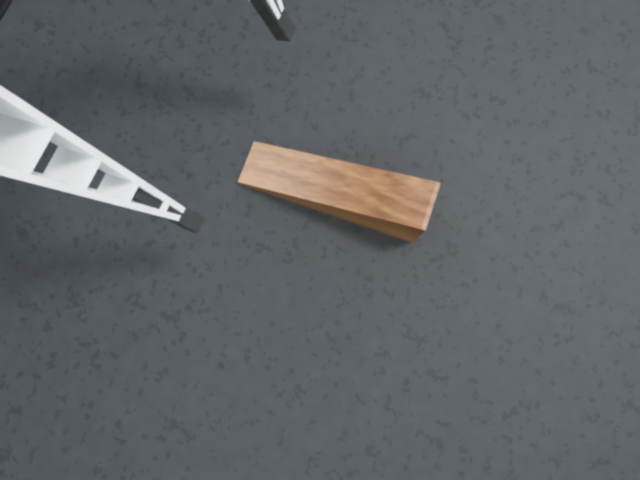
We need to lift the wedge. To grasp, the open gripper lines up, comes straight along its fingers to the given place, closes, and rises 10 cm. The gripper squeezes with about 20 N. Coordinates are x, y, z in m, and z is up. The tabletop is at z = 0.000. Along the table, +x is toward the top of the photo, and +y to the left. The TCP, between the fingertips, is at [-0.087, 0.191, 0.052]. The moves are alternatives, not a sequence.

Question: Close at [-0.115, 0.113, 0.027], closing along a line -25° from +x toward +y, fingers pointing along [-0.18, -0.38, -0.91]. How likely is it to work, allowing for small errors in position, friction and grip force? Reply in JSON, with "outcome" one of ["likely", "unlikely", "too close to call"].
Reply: {"outcome": "too close to call"}

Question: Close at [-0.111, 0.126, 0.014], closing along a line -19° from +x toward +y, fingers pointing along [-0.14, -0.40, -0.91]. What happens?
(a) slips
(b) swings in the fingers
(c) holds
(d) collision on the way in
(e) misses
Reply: c

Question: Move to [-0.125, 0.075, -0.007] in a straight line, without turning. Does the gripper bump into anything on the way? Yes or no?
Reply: Yes

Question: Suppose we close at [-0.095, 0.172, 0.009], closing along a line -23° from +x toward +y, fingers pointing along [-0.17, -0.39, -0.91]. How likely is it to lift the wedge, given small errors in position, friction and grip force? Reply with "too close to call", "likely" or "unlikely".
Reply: likely

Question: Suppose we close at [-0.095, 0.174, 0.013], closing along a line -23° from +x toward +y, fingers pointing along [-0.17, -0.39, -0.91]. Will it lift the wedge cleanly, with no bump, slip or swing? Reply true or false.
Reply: false

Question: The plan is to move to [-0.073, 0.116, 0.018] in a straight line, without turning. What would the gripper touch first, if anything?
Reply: The wedge
